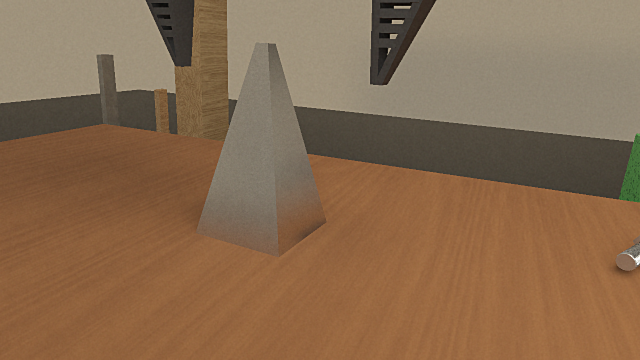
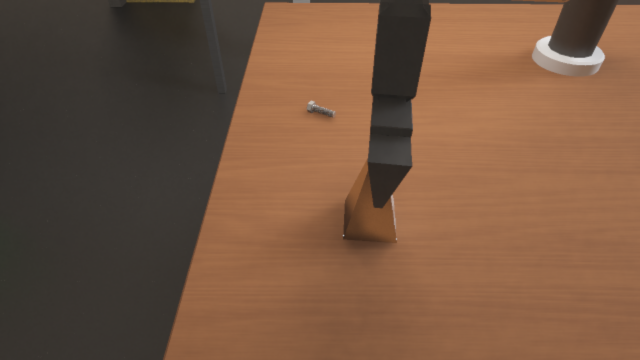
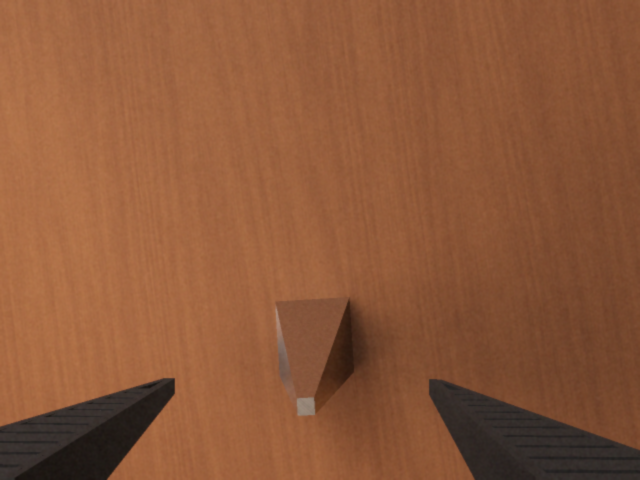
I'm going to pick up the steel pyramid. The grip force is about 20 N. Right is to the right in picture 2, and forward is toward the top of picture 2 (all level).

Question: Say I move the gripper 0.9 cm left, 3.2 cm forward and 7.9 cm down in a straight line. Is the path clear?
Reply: No
